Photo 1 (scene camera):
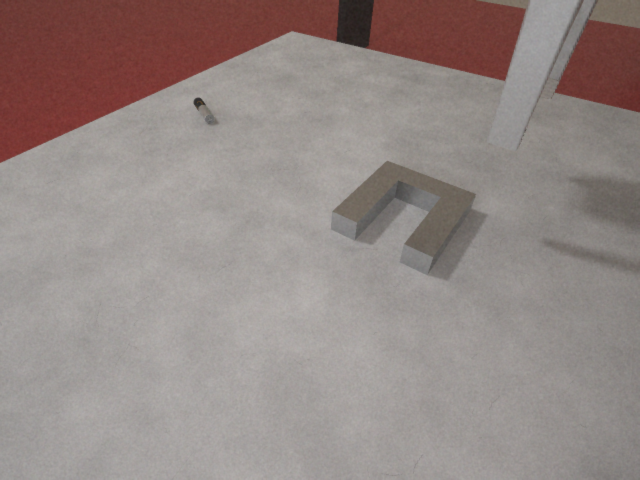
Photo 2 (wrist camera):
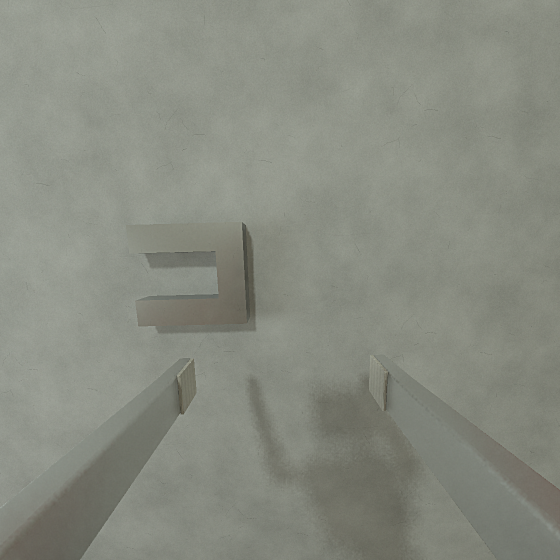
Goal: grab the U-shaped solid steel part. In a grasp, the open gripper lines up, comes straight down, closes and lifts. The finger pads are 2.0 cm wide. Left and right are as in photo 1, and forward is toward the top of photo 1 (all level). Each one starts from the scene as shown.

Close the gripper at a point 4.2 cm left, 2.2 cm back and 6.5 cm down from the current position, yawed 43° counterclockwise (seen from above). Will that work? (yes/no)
no

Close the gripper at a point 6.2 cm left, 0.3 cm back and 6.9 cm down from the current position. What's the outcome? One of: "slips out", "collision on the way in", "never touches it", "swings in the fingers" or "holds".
holds

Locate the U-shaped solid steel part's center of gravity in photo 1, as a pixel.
[408, 207]

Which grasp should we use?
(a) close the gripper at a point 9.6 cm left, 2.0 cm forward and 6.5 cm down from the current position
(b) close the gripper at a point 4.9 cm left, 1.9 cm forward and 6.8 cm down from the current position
(b)

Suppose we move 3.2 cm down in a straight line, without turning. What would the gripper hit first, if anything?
Nothing

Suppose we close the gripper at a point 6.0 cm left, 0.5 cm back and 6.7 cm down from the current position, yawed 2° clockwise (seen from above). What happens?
It's held firmly, and lifts cleanly.

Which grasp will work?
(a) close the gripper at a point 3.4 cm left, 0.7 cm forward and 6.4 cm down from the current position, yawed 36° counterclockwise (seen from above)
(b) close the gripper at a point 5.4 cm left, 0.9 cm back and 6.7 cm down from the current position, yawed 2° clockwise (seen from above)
(b)

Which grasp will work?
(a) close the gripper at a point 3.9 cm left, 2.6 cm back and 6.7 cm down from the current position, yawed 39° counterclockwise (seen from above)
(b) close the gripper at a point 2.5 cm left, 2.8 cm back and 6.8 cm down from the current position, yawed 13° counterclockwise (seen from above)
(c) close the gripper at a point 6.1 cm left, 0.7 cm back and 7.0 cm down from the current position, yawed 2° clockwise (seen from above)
(c)

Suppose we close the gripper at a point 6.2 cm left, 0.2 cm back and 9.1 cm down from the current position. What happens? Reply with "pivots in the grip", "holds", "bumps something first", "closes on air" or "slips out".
bumps something first

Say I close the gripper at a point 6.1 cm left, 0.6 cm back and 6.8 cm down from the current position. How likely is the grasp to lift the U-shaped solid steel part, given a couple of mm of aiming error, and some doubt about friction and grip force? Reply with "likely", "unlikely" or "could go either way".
likely

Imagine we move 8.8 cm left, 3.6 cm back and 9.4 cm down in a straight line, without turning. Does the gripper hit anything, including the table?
Yes

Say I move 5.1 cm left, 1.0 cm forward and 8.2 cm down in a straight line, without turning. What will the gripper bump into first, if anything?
The U-shaped solid steel part
